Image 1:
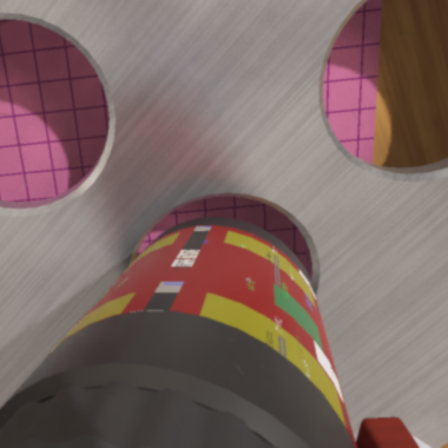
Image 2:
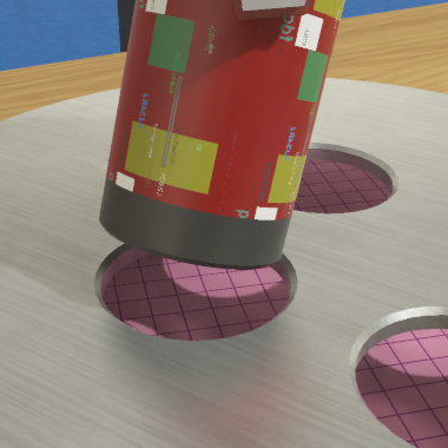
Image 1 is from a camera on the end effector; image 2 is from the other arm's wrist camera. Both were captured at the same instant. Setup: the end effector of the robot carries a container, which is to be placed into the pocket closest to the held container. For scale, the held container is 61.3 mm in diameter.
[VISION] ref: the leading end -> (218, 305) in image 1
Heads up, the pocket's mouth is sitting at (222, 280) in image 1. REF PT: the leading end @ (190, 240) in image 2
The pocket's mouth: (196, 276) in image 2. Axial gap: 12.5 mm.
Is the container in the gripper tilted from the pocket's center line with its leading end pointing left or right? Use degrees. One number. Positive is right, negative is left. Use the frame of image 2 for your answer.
-12
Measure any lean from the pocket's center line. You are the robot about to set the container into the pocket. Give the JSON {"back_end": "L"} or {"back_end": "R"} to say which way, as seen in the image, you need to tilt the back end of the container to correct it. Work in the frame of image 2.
{"back_end": "L"}
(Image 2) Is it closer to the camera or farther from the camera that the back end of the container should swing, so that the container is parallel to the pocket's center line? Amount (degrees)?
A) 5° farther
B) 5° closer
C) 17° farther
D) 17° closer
D
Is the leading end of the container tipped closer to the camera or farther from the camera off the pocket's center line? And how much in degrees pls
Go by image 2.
closer, 17°
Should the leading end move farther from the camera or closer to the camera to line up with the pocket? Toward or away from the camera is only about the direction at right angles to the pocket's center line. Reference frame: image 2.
closer
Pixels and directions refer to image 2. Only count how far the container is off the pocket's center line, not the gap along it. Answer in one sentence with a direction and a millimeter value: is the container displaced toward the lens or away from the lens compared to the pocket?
It is displaced 3.3 mm away from the lens.
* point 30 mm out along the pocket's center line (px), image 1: (240, 334)
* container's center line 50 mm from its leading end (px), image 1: (200, 376)
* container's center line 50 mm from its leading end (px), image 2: (222, 88)
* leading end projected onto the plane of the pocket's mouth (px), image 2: (190, 271)
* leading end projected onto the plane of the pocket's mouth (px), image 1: (212, 284)
